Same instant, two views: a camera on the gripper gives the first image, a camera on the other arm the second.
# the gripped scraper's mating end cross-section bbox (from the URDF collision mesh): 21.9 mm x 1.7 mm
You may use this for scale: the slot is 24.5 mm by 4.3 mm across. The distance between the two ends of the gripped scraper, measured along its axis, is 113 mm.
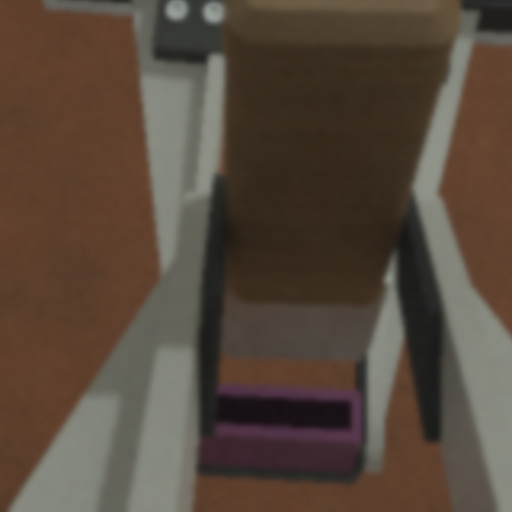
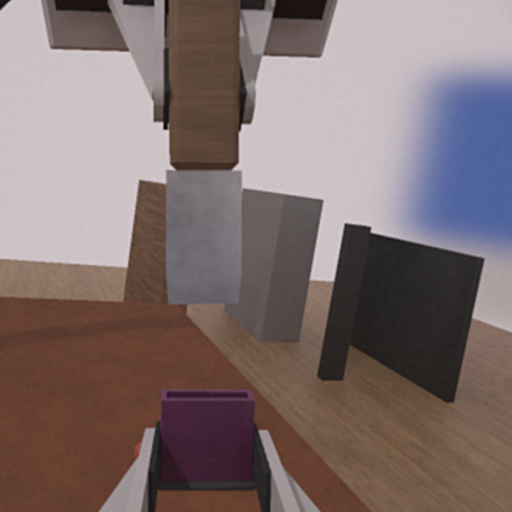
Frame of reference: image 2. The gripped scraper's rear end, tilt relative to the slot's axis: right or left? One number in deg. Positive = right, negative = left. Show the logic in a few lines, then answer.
Leading end at [203, 303]
50 mm back along its center line: [204, 131]
If it were straight, that would be at [206, 131]
The difference has a component of 2.3 px left
At about 3.49 px/mm, that's 2.3 / 3.49 = 0.7 mm
Its rear end leans asin(0.7 / 50) = 1° that way, so its leading end points right
Answer: -1
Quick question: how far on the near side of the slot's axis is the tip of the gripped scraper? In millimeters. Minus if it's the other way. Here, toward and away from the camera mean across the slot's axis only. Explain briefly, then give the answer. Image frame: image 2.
Leading end at [203, 303], slot at [207, 395]
Gap along the axis ≈ 28.3 mm
Pushed straight in, it lands at [201, 397]
Its miss has a component of 2.6 px to the near side
Scale that way ≈ 1.51 px/mm
Offset = 2.6 / 1.51 = 1.7 mm
Answer: 1.7
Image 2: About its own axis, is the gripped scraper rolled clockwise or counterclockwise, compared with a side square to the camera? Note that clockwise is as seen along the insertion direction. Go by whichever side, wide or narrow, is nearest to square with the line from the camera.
Counterclockwise
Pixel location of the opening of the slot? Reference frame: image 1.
[278, 412]
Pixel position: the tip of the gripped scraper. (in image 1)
[293, 356]
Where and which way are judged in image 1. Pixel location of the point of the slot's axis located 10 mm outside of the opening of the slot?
[279, 397]
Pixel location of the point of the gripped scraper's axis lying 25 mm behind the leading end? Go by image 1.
[299, 306]
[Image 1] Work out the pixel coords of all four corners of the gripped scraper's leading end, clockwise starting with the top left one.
[225, 351], [360, 354], [360, 360], [225, 357]
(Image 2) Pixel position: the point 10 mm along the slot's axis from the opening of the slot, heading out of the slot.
[207, 362]
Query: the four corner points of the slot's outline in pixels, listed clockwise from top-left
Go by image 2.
[166, 391], [246, 391], [249, 398], [166, 398]
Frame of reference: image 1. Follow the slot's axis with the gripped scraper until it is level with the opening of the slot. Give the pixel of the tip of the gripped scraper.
[289, 401]
